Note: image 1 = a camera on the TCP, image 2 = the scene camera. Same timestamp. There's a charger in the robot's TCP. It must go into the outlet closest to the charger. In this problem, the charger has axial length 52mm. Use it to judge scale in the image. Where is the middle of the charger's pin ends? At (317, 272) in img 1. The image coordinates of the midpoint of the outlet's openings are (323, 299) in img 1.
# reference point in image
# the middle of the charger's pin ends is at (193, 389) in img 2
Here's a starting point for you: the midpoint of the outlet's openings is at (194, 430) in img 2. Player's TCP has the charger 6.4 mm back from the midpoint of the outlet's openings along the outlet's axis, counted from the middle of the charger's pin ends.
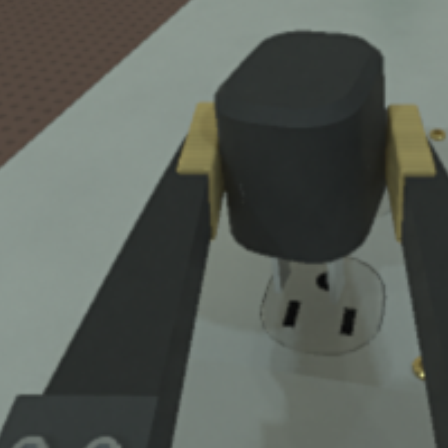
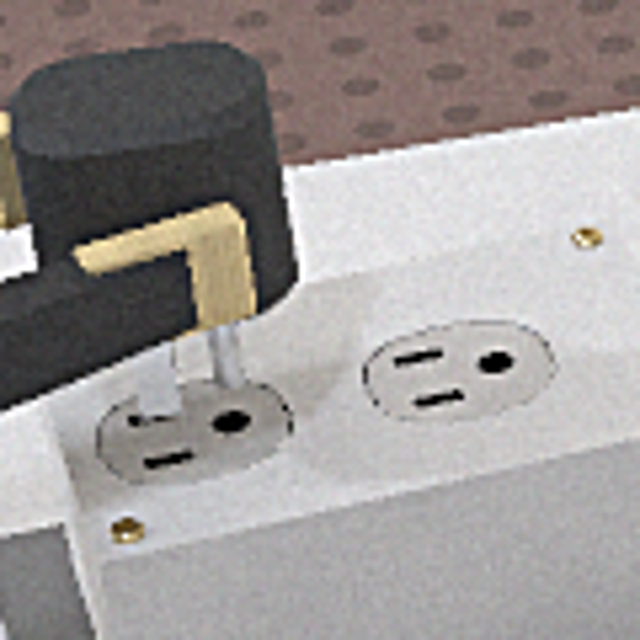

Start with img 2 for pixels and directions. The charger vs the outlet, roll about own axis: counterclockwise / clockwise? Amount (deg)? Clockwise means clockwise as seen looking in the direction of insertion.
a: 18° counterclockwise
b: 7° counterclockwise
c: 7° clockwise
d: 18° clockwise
c
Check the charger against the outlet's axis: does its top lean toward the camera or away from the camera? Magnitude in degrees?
Away, 2°
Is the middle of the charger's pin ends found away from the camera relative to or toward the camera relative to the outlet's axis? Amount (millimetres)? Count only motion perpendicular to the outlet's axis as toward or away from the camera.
Away, 1.8 mm
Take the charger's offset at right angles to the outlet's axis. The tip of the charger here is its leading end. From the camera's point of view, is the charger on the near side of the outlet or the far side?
The far side.
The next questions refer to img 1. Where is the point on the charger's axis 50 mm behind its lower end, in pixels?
(301, 75)
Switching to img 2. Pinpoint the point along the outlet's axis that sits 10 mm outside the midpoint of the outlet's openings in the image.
(183, 377)
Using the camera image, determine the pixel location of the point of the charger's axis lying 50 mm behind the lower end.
(137, 100)
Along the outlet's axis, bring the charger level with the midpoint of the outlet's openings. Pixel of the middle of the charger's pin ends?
(199, 423)
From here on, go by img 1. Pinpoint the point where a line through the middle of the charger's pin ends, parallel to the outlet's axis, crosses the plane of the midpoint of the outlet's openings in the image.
(317, 294)
